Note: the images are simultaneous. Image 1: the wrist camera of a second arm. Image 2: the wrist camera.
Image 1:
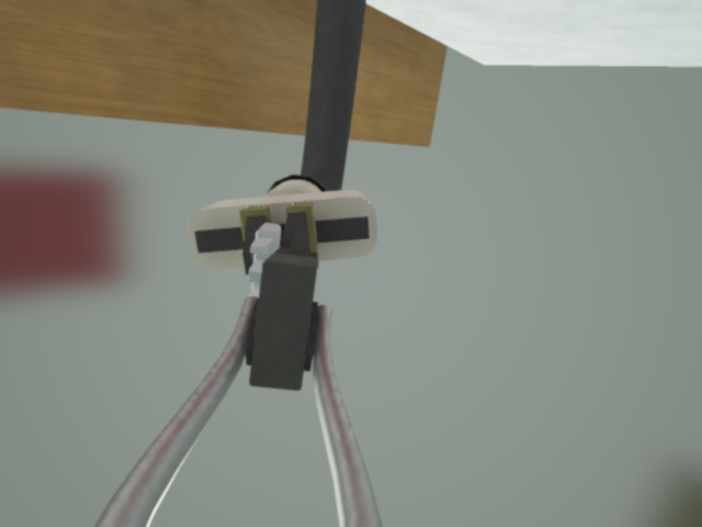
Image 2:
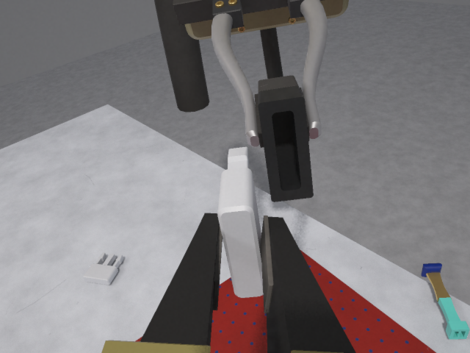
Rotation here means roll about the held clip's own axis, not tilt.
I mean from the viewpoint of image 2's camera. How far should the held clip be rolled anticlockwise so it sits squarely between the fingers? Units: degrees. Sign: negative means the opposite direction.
-12

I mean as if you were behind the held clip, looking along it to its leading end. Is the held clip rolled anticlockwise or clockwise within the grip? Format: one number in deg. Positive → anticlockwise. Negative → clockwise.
12
